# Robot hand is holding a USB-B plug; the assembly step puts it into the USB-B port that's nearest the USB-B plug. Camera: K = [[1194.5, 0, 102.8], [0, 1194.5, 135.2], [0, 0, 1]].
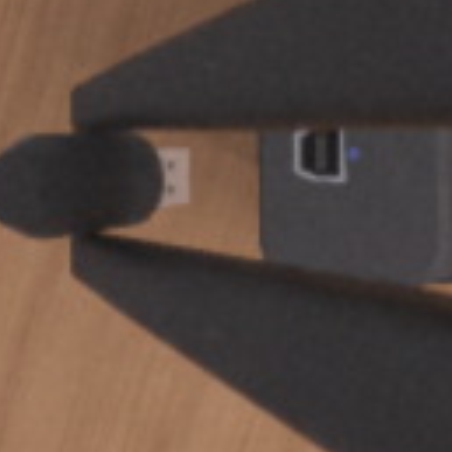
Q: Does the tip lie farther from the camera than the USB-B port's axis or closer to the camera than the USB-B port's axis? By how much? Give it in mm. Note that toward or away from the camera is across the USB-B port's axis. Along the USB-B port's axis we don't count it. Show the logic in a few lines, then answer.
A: Tip at [167, 175], USB-B port at [319, 152]
Gap along the axis ≈ 52.5 mm
Pushed straight in, it lands at [303, 162]
Its miss has a component of 16.8 px farther from the camera
Scale that way ≈ 5.08 px/mm
Offset = 16.8 / 5.08 = 3.3 mm
Answer: Farther, 3.3 mm
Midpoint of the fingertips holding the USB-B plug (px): [86, 181]
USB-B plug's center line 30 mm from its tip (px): [54, 185]
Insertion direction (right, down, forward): [0.53, -0.02, 0.85]
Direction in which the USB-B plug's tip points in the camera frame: [0.53, -0.02, 0.85]
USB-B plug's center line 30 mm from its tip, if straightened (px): [54, 185]
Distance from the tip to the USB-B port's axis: 3.7 mm
